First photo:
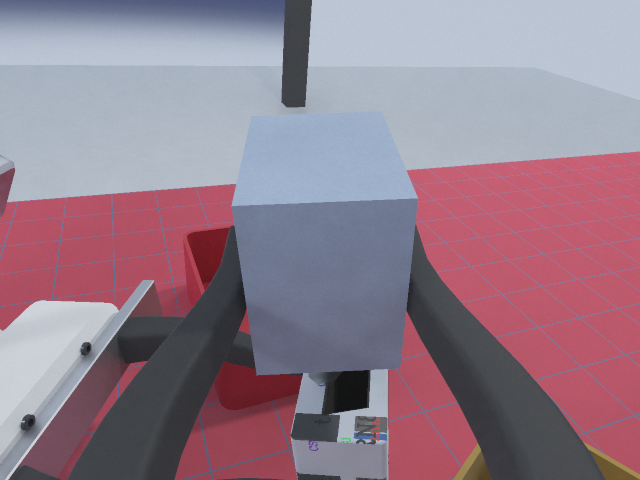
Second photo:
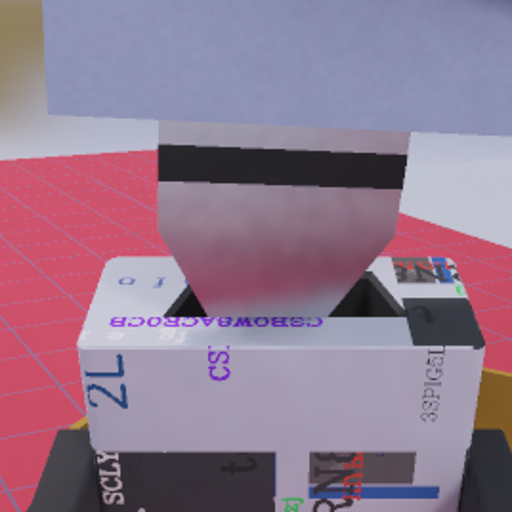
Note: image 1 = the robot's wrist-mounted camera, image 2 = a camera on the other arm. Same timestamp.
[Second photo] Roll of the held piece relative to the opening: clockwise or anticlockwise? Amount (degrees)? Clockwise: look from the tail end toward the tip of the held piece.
Anticlockwise, 9°
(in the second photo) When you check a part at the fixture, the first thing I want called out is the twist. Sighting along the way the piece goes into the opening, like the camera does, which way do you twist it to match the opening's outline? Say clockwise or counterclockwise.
clockwise
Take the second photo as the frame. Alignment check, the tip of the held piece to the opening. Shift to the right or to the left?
Right
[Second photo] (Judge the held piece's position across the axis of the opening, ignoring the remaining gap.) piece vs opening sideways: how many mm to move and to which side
2.6 mm, right
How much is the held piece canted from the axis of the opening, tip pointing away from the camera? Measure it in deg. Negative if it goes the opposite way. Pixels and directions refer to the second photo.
-4
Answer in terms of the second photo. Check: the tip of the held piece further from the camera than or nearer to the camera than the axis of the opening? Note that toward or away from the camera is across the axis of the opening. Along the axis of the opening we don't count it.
Nearer
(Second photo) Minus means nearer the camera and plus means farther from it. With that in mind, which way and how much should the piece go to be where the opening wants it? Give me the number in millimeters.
+7.3 mm
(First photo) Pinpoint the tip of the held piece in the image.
(325, 365)
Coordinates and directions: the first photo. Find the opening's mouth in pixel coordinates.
(348, 376)
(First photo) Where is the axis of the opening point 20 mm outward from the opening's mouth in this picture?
(345, 325)
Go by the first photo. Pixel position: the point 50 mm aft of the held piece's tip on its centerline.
(322, 233)
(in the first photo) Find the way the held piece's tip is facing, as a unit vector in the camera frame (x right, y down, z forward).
[0.02, 0.82, 0.57]
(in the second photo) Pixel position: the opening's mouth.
(285, 293)
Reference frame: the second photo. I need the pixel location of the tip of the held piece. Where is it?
(264, 308)
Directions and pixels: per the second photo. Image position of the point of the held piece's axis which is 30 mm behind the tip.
(285, 40)
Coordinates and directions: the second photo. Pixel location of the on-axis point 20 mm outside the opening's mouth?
(286, 135)
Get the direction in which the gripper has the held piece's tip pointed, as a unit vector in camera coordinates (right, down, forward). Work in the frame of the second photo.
[-0.08, 0.85, 0.53]
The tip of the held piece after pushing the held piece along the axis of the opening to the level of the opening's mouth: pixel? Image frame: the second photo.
(264, 319)
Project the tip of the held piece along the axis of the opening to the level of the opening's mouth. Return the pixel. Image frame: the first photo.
(326, 369)
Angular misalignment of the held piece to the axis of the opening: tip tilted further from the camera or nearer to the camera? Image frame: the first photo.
Further
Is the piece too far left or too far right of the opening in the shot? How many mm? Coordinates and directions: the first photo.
Left, 6.8 mm
